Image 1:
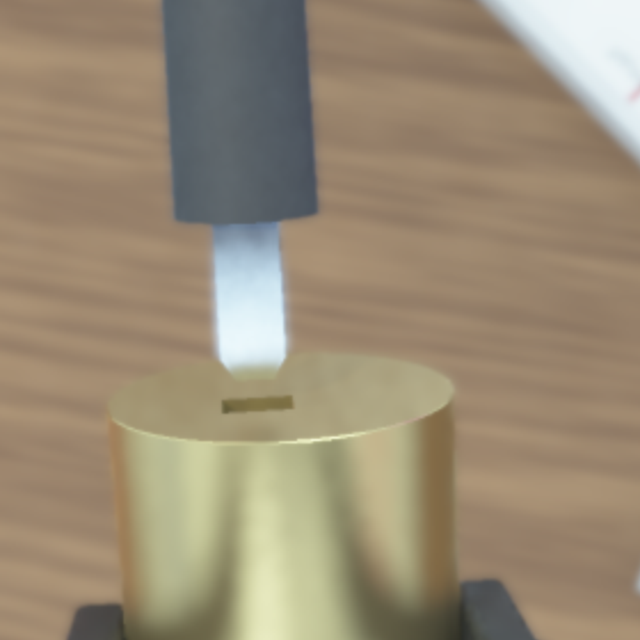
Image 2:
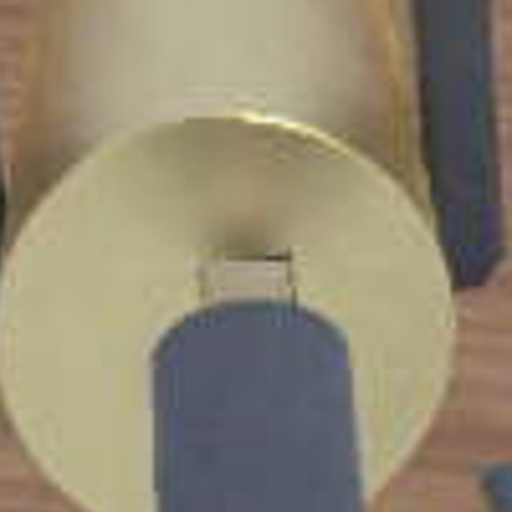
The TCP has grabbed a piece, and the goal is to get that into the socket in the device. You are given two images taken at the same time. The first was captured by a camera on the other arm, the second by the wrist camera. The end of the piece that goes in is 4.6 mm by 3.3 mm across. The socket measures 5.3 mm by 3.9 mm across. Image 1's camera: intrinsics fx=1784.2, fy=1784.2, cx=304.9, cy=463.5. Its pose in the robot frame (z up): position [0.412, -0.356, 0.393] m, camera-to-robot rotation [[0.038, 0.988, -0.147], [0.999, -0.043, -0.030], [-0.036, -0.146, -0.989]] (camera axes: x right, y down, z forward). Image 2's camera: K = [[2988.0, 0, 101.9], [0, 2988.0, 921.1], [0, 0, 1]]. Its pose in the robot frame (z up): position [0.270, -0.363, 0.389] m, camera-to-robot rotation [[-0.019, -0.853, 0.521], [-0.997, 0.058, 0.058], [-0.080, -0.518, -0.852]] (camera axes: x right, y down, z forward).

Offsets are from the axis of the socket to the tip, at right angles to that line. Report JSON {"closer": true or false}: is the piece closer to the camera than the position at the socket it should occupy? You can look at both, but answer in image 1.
{"closer": true}
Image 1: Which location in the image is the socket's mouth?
[257, 404]
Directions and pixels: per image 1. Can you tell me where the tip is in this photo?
[255, 376]
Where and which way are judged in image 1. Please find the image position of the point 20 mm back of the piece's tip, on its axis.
[239, 96]
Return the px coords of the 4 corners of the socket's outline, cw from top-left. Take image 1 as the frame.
[222, 399], [292, 395], [294, 409], [222, 413]
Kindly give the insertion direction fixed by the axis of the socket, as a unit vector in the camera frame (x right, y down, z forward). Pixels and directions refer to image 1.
[0.05, 0.96, 0.29]
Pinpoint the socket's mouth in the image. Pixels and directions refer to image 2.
[247, 292]
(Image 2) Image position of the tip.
[245, 278]
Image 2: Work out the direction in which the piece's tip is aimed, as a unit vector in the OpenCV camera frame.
[0.02, -0.55, 0.84]
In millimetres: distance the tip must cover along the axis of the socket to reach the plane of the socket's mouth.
2.6 mm
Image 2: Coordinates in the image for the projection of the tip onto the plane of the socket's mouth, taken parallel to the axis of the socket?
[244, 261]
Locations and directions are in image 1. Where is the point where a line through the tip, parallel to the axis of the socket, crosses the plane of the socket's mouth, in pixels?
[257, 411]
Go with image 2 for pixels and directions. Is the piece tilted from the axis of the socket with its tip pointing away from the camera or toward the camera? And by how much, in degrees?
0°
